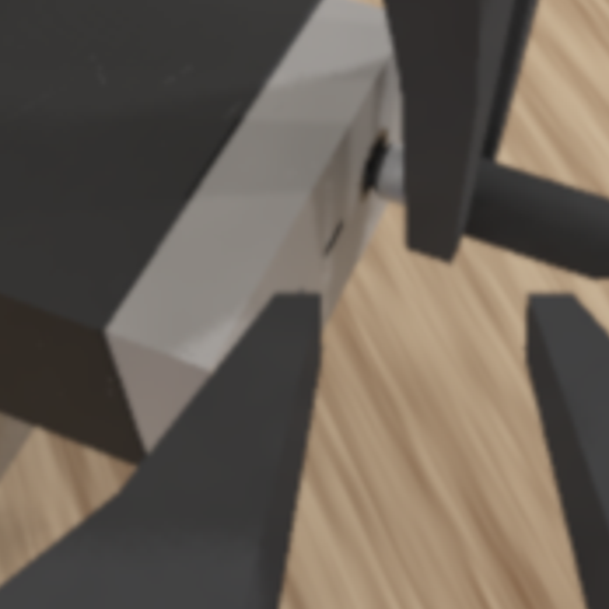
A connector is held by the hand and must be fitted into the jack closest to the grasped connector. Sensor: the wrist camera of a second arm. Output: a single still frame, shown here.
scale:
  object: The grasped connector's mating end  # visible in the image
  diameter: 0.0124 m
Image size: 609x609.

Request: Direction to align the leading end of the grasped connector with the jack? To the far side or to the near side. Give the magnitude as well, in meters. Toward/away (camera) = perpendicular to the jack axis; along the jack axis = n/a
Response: Can't tell exactly from this view: probably between 0.006 m to the near side and 0.008 m to the far side. I'd look again from closer, or from another side.

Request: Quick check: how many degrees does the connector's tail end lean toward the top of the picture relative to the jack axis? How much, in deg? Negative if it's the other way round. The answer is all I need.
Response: 0.2

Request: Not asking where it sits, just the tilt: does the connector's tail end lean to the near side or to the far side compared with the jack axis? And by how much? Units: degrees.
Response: 0.0°

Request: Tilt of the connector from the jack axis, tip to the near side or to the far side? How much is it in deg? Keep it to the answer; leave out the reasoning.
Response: 0.0°

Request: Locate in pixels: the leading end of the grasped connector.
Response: (380, 166)

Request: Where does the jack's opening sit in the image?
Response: (373, 164)

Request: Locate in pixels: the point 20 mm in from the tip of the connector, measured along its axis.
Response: (474, 197)

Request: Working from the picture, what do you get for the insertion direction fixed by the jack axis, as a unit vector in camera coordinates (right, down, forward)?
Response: [-0.93, -0.33, 0.16]

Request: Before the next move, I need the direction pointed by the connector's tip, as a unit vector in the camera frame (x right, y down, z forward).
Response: [-0.93, -0.32, 0.16]

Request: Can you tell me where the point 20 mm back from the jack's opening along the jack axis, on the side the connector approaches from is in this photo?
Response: (467, 196)

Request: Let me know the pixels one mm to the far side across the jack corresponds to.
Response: 1.1

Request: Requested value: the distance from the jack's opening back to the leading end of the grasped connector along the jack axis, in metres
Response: 0.001

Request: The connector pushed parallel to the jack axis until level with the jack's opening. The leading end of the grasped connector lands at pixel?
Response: (373, 164)

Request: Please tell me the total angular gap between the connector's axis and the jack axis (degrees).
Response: 0.2
